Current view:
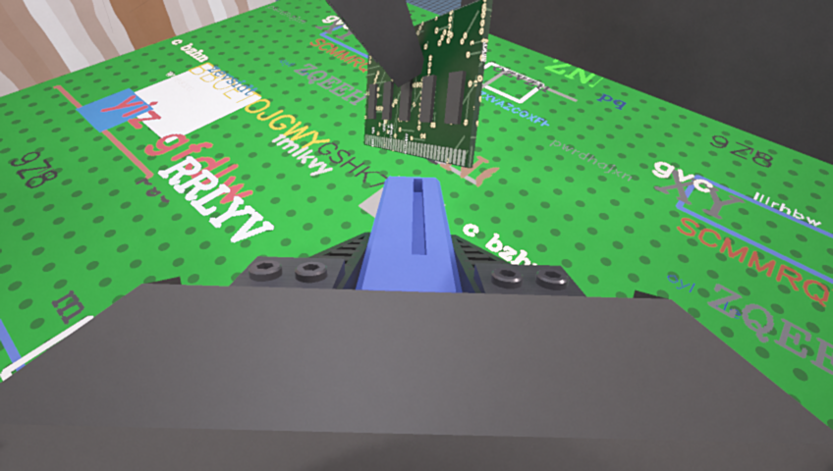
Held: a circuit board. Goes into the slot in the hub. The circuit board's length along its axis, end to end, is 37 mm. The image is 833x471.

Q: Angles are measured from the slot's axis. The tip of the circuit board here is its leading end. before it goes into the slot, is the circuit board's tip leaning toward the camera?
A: yes
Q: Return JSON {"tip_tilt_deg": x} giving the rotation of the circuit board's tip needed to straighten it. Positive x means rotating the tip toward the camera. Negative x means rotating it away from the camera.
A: {"tip_tilt_deg": -7.7}
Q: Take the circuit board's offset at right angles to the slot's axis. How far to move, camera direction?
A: 1.6 mm away from the camera.
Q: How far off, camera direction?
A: 1.6 mm too close to the camera.
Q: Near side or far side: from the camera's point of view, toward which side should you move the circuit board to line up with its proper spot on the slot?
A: Far side
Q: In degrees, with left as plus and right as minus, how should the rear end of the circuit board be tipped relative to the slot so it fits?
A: +2.9°
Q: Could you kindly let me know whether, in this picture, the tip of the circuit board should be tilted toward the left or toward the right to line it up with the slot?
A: The tip should be tilted toward the right.
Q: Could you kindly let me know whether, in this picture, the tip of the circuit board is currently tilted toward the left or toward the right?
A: The tip is tilted toward the left.
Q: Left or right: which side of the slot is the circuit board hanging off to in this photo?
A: left
